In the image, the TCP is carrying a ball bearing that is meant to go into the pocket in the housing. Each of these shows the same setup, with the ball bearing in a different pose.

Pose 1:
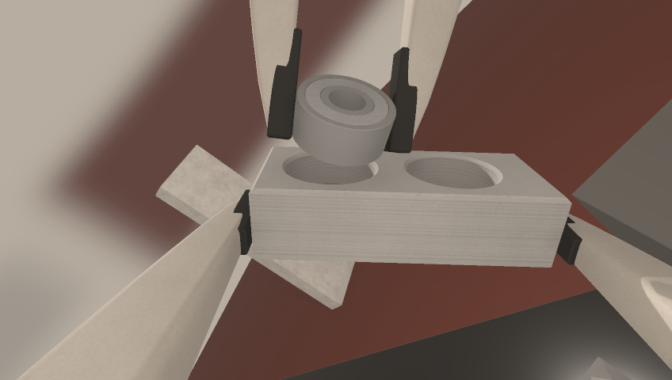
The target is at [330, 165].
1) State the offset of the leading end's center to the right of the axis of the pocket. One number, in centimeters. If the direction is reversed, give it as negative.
0.26

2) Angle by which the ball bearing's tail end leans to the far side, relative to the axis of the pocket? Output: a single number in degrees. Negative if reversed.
-18.5
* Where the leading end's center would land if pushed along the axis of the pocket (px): [337, 169]
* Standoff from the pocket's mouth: 1.25 cm

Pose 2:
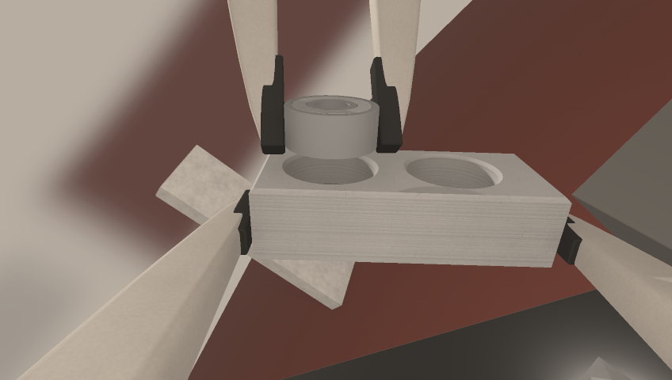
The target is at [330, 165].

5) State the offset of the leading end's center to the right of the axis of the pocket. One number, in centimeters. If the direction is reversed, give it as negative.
0.00

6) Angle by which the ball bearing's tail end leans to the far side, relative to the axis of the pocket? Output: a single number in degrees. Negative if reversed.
0.0
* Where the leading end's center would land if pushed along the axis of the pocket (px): [330, 165]
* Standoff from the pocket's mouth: 0.83 cm

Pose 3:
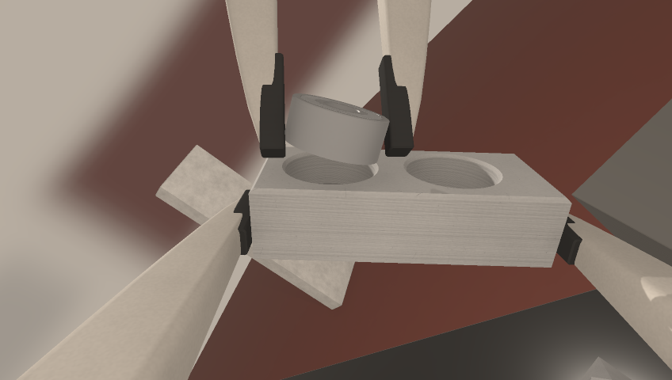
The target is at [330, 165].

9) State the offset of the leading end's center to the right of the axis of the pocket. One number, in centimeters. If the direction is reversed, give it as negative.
0.01

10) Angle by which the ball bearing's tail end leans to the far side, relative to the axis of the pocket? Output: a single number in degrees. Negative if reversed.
5.5
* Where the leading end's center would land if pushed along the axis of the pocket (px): [330, 173]
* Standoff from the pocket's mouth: 0.94 cm

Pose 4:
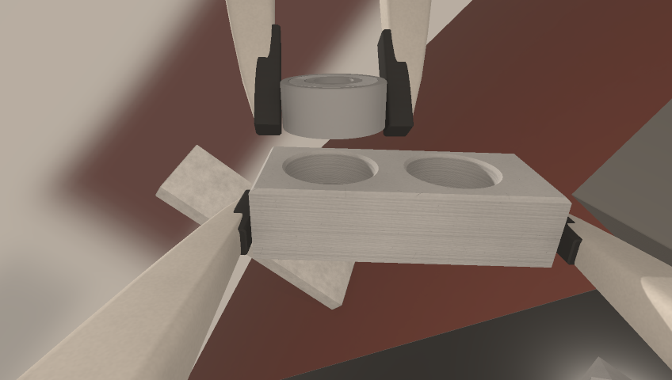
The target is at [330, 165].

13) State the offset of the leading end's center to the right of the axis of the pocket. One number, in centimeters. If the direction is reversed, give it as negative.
0.09

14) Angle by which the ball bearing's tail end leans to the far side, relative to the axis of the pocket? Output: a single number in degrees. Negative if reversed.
0.9
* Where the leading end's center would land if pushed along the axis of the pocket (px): [332, 177]
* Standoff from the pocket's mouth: 1.80 cm

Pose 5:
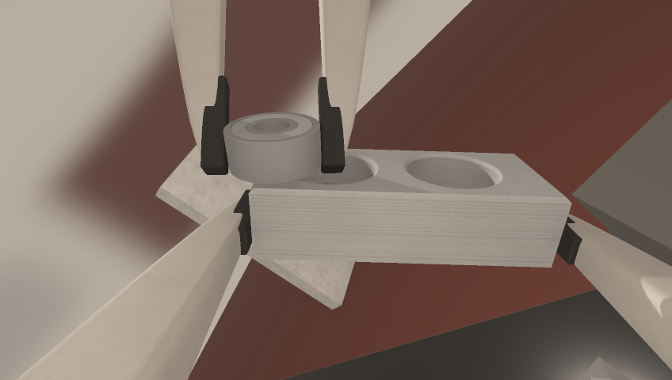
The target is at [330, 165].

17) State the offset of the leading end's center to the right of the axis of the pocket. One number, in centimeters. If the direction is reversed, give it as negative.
-1.96

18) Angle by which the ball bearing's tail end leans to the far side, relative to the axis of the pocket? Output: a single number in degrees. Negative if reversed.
-3.0
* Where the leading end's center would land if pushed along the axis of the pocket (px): [276, 167]
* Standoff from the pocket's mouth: 0.13 cm

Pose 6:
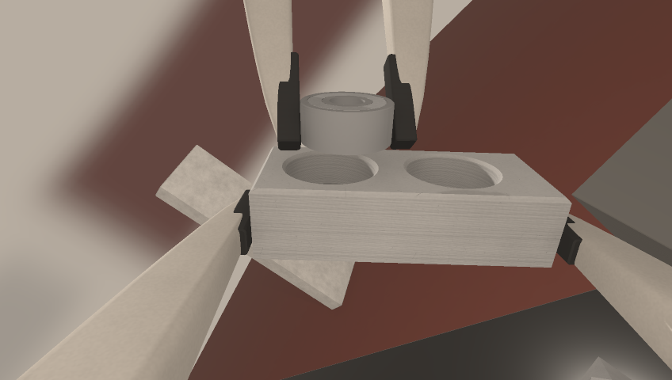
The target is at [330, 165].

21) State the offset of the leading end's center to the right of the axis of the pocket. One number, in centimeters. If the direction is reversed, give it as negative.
0.53

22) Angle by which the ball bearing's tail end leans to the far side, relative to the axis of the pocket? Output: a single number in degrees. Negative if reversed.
-0.7
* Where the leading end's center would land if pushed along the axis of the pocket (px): [344, 163]
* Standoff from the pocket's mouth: 0.92 cm

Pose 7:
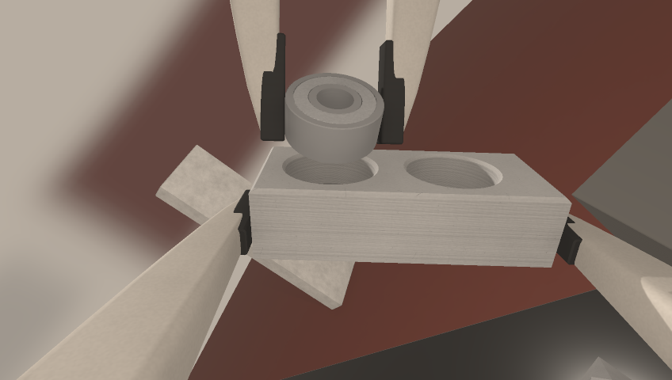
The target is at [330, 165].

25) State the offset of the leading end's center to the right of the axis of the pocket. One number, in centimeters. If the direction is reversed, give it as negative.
0.00

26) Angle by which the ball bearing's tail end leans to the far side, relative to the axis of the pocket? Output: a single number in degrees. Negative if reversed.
-21.3
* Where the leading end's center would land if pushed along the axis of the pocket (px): [330, 165]
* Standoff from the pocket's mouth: 1.24 cm

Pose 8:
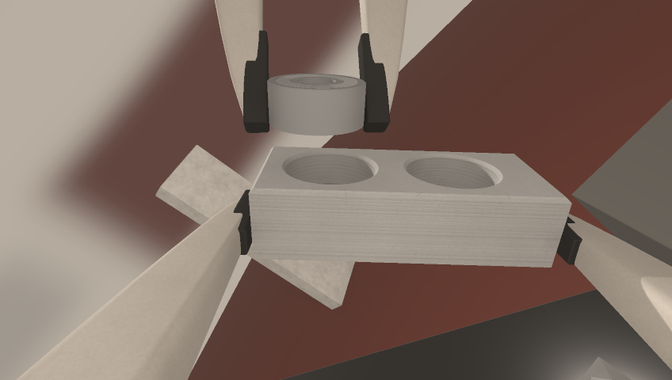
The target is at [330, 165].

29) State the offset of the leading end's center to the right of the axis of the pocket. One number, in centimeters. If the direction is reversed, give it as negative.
-0.51

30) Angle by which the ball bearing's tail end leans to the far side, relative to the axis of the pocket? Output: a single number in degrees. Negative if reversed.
0.0
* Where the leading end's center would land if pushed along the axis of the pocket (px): [316, 165]
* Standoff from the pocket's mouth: 1.61 cm
